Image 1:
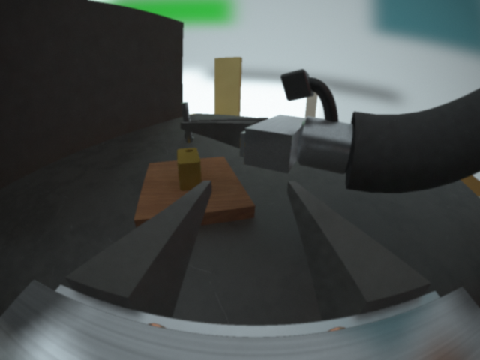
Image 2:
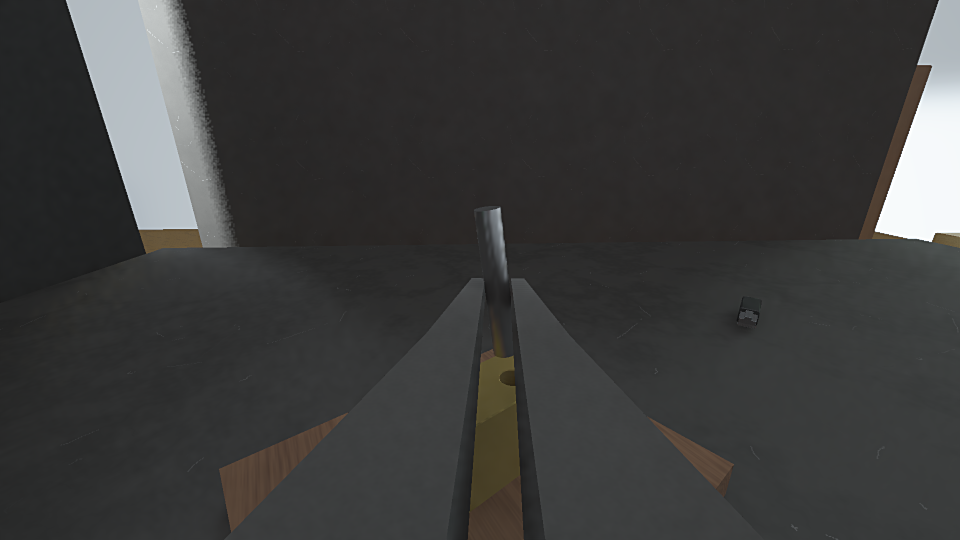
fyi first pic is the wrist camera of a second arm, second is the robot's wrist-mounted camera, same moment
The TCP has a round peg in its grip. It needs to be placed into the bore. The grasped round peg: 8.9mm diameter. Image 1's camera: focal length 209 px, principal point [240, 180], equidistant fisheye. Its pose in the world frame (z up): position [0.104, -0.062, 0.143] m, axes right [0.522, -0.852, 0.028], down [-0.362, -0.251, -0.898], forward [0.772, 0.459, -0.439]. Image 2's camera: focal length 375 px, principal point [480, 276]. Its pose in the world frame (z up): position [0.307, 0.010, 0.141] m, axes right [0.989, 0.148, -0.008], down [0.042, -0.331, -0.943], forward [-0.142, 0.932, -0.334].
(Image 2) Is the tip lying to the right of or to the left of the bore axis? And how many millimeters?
Left, 3.3 mm

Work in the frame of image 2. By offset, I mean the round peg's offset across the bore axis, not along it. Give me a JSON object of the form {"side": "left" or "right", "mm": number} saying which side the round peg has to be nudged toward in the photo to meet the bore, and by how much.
{"side": "right", "mm": 3.3}

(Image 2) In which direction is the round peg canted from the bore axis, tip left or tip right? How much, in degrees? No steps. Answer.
Right, 7 deg

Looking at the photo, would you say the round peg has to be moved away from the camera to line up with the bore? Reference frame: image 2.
Yes

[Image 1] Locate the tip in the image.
[189, 141]

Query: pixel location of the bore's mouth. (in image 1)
[189, 150]

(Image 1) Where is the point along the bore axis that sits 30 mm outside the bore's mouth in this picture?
[187, 129]

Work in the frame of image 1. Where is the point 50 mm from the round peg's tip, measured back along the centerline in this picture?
[184, 105]

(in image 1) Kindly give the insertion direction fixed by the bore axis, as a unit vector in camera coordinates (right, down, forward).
[-0.03, 0.90, 0.44]

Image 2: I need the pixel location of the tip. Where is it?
[505, 351]

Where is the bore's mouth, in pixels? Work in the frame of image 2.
[513, 377]

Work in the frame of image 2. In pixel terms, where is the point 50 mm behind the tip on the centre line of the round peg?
[488, 220]

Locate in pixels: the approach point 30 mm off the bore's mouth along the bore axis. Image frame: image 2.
[514, 308]

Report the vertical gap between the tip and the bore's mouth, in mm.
14.3 mm

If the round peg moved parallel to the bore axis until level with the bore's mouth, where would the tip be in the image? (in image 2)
[504, 383]

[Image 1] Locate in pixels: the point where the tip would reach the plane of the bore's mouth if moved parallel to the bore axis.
[189, 152]

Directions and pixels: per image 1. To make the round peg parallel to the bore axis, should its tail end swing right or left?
Right
